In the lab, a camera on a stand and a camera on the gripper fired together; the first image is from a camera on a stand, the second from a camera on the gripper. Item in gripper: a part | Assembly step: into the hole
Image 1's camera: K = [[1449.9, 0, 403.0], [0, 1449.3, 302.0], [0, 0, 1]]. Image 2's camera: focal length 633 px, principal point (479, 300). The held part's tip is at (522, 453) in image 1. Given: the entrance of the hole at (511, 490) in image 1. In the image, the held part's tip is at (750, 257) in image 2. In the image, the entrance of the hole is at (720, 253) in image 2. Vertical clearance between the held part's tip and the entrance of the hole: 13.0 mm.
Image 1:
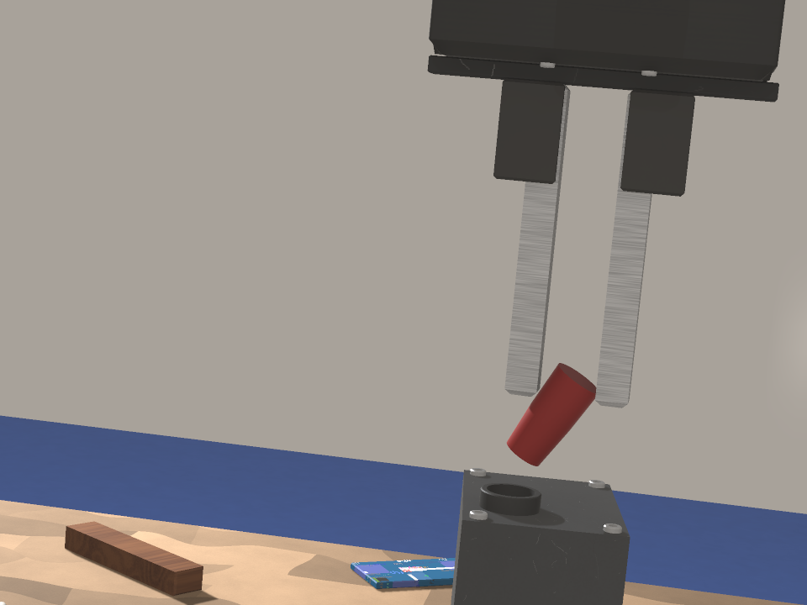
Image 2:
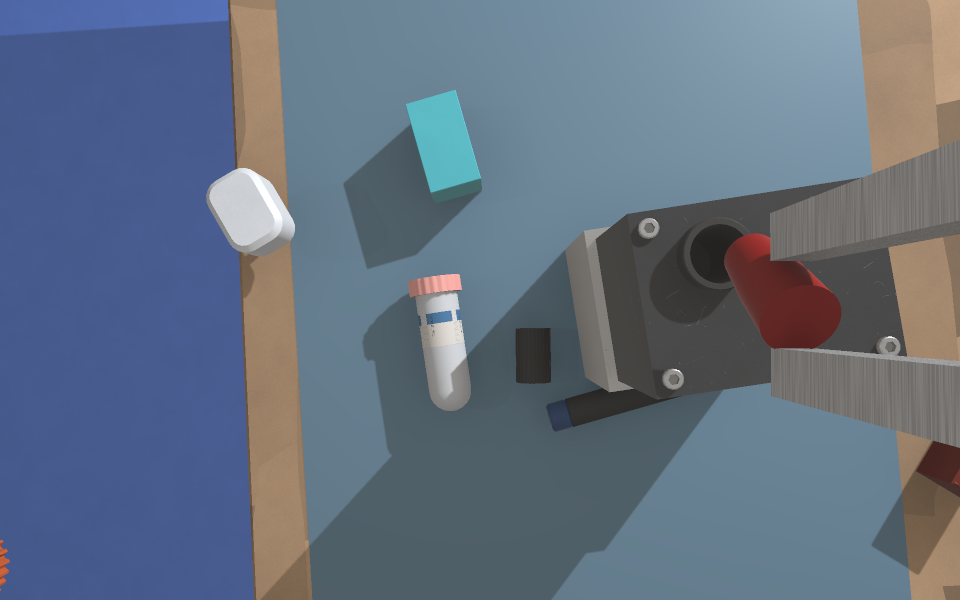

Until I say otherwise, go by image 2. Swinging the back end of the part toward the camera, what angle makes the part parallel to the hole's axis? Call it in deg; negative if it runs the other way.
-10

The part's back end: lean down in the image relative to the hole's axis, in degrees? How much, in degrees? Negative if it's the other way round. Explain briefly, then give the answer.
Tip at (750, 257)
30 mm back along its center line: (793, 311)
If it were straight, that would be at (804, 244)
The difference has a component of 62.4 px down in the image
At about 4.39 px/mm, that's 62.4 / 4.39 = 14.2 mm
Its back end leans asin(14.2 / 30) = 28° that way, so its tip points up in the image
Final answer: 28

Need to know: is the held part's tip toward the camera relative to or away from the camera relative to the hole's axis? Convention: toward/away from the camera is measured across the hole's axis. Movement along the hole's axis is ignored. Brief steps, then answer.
Image 2: tip at (750, 257), hole at (720, 253)
Image 1: tip at (522, 453), hole at (511, 490)
Let g be the gap along the axis, d the offset away from image 2's camera, and s the offset downward in image 2
s ≈ 3.3 mm
In image 2 it looks 7.2 mm out along the axis: 0.35 g + 0.94 d - 0.02 s = 7.2
In image 1 it looks 13.4 mm out along the axis: 0.97 g + 0.23 d + 0.04 s = 13.4
Solving: g = 13.0 mm, d = 2.9 mm
Final answer: Away

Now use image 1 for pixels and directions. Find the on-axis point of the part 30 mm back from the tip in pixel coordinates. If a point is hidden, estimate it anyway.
(572, 387)

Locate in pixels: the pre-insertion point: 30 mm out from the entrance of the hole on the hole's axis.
(519, 407)

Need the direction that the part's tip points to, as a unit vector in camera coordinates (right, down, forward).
[-0.56, 0.80, 0.22]

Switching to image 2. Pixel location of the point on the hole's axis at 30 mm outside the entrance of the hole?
(763, 240)

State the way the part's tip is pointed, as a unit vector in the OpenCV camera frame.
[0.05, -0.47, 0.88]

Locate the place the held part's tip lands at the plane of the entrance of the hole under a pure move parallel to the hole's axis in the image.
(732, 262)

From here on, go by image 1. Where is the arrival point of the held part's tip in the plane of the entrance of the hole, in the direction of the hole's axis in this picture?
(519, 489)

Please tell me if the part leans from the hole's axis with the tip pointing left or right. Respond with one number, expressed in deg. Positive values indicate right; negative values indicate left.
-30

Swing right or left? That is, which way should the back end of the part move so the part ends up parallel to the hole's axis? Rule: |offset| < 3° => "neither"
Left
